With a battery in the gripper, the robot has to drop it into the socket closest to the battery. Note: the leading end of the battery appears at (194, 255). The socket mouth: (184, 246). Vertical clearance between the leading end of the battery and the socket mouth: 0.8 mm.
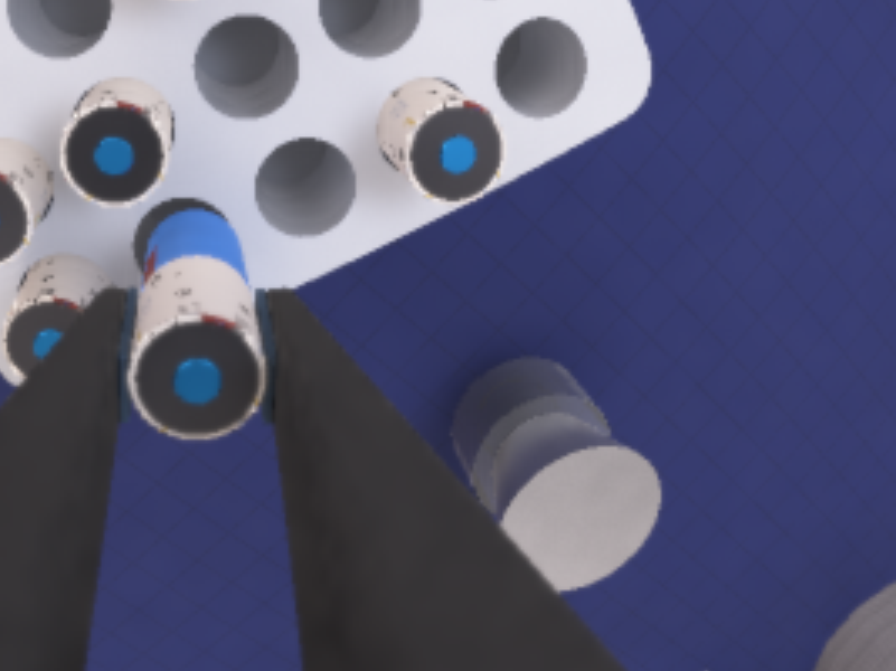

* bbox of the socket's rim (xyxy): [133, 197, 234, 293]
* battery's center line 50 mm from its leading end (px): (196, 333)
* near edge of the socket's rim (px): (183, 197)
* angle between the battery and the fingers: 5 deg
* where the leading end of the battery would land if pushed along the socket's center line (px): (194, 254)
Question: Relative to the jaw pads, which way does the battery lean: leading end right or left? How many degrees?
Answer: 0 deg
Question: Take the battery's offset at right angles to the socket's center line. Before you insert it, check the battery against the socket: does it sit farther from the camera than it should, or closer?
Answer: Farther
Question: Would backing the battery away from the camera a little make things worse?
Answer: Yes
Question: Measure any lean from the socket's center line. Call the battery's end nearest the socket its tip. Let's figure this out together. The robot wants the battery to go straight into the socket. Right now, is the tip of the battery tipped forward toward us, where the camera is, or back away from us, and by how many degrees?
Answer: Back away from us, 4 degrees.
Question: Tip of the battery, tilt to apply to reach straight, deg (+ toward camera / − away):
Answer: 4°
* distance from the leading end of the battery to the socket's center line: 3 mm
